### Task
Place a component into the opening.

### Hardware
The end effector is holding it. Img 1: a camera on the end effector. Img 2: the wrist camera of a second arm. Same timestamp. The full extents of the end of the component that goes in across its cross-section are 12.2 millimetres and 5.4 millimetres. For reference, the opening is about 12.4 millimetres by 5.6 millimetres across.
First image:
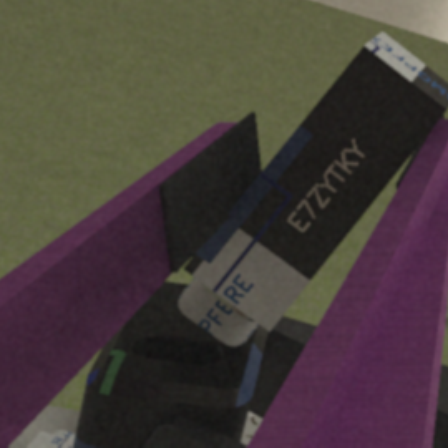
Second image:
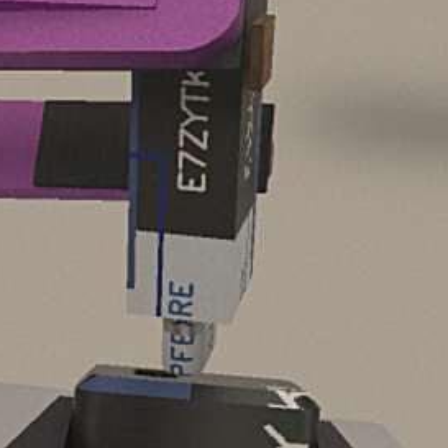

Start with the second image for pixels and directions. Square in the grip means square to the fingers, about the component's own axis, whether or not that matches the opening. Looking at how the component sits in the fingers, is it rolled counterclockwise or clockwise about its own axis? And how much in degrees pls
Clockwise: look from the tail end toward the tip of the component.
counterclockwise, 2°

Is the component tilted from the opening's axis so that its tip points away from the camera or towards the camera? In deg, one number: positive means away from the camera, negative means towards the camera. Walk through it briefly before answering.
If it were straight, the component would be seen about 87° from end-on
It's seen about 64° from end-on
Its tail end leans 87 - 64 = 23° towards the camera, so its tip points away from the camera
Final answer: 23

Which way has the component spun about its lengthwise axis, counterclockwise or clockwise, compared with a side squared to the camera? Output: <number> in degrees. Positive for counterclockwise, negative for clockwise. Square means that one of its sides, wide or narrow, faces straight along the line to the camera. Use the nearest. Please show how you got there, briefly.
Across its tip, its midline runs from x=169, y=352 to x=209, y=357
Square to the camera, that would run from x=168, y=354 to x=209, y=355
So it's rolled about 11° clockwise
Final answer: -11

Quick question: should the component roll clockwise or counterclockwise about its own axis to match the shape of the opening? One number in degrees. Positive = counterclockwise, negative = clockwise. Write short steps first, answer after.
Across its tip, its midline runs from x=169, y=352 to x=209, y=357
Matched to the opening, that would run from x=168, y=354 to x=209, y=355
So it's rolled about 13° clockwise
Final answer: 13

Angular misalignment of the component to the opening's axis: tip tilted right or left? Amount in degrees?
right, 3°

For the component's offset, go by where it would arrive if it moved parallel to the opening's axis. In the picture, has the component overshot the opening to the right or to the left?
It has overshot to the right.

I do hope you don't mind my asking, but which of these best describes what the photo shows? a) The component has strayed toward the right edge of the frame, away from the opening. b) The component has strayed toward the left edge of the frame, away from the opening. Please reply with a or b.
a

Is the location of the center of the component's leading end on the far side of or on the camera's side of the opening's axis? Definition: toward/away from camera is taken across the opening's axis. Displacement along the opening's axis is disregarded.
camera's side
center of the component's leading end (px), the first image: x=211, y=321
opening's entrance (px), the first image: x=177, y=349
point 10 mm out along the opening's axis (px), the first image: x=191, y=289
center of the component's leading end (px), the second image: x=189, y=354
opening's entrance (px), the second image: x=155, y=373
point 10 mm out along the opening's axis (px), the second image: x=162, y=295
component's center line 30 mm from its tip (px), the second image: x=198, y=115
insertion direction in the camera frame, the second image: [-0.09, 0.99, 0.07]
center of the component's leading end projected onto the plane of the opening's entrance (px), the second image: x=187, y=378
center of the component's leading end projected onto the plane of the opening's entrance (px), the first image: x=207, y=337
